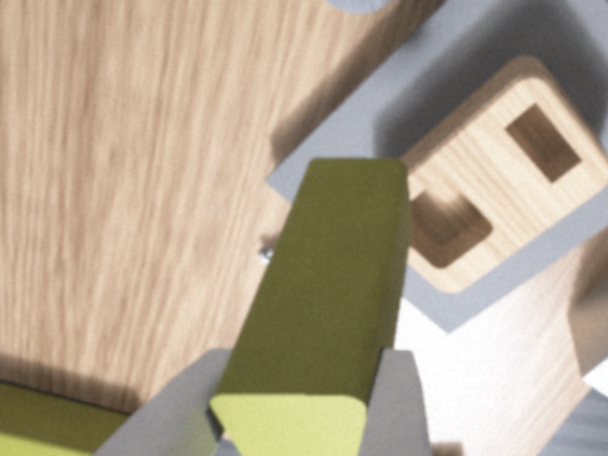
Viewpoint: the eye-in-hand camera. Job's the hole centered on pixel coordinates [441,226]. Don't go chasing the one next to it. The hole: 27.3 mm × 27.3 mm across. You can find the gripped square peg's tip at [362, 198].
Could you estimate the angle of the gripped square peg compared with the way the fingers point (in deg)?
12
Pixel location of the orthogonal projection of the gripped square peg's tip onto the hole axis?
[438, 260]
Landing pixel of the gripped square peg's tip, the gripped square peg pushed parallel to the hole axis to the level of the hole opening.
[374, 167]
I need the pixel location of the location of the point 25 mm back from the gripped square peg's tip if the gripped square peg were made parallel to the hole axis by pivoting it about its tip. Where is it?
[345, 243]
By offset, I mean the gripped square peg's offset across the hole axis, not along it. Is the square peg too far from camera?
No
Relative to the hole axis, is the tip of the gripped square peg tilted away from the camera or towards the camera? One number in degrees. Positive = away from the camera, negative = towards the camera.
-11
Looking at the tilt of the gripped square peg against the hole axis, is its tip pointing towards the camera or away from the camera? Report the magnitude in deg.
11° towards
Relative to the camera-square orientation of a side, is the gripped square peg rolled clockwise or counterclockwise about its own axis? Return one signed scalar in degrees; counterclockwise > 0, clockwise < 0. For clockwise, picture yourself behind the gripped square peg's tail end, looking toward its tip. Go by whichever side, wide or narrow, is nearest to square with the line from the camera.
19
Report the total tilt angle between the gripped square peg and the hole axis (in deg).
11
